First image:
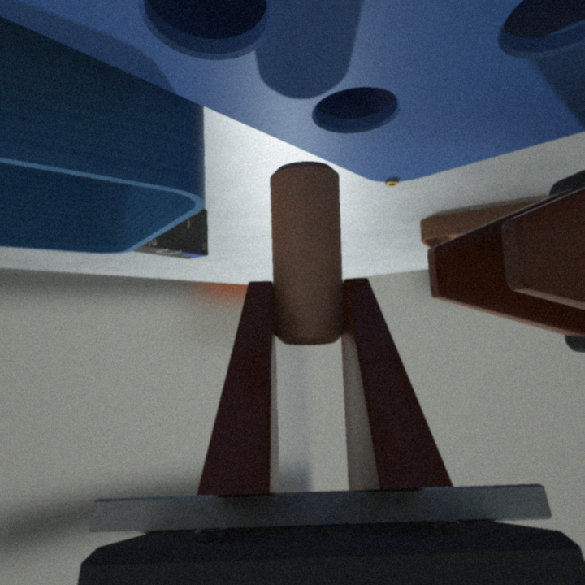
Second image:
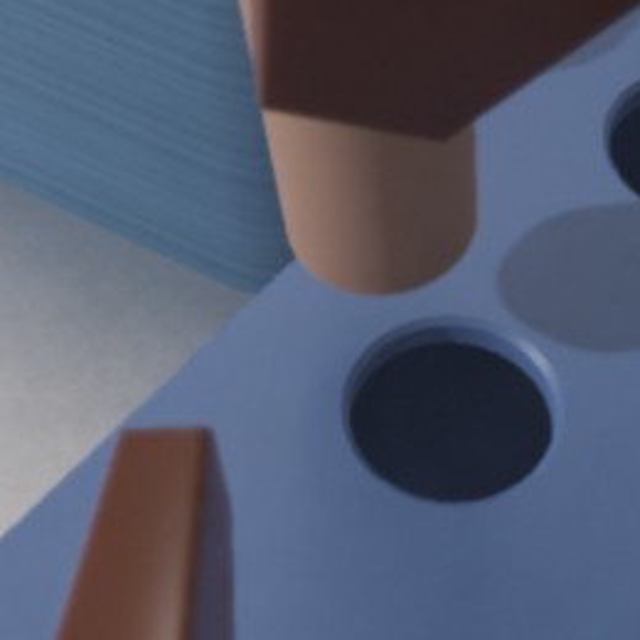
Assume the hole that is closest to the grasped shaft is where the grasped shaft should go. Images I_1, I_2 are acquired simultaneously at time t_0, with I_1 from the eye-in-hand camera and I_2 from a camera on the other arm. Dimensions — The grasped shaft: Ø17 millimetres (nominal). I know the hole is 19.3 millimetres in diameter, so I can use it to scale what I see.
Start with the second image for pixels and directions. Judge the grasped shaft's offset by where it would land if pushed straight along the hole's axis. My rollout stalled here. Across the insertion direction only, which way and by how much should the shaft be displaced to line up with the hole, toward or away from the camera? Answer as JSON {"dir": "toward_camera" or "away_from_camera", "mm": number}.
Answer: {"dir": "toward_camera", "mm": 11}

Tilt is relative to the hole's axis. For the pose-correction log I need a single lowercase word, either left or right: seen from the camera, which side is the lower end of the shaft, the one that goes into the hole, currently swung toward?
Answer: right

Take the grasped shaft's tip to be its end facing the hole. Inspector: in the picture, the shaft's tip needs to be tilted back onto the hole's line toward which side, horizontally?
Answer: Left

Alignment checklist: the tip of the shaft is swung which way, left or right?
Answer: right

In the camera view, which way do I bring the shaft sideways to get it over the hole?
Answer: To the right
